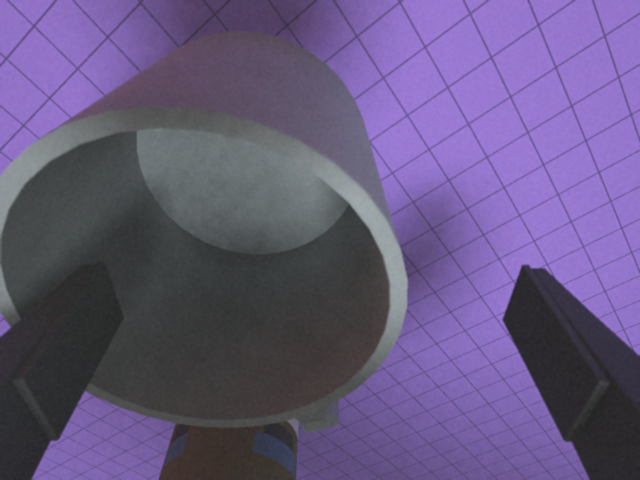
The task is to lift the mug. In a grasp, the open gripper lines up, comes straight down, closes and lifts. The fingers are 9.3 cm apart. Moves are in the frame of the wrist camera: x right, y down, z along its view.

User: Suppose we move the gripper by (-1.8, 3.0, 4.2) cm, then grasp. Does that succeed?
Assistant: Yes

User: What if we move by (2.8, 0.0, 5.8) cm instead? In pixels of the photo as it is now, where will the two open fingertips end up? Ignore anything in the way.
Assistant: (267, 271) and (516, 273)
